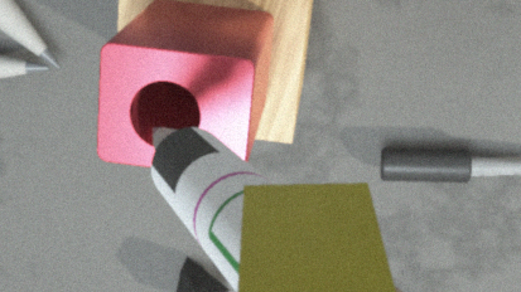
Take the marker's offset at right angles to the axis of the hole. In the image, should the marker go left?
No

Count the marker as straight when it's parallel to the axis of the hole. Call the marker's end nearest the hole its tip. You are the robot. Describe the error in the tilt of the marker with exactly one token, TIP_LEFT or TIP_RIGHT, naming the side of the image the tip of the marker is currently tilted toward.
TIP_LEFT

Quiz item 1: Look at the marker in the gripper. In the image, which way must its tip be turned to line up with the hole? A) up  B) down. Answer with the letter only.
A

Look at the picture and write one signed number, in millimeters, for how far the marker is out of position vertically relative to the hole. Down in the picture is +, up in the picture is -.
+3.6 mm

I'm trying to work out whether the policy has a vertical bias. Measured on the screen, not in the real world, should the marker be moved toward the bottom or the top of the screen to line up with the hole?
Top
